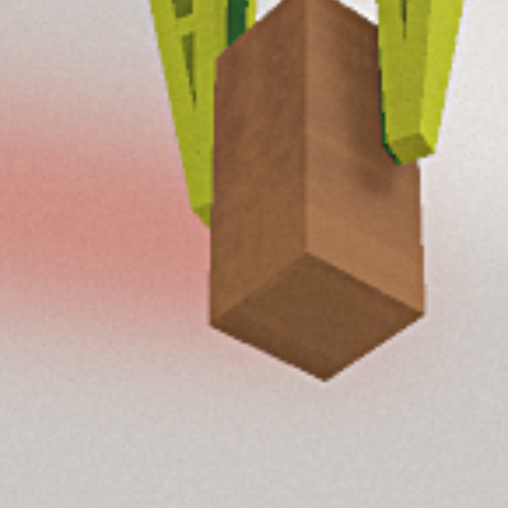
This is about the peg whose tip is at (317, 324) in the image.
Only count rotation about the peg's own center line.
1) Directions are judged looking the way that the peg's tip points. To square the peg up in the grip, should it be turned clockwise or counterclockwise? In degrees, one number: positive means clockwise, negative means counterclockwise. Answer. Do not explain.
-22
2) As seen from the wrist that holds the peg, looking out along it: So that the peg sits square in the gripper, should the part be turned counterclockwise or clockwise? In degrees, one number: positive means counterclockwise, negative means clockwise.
+22
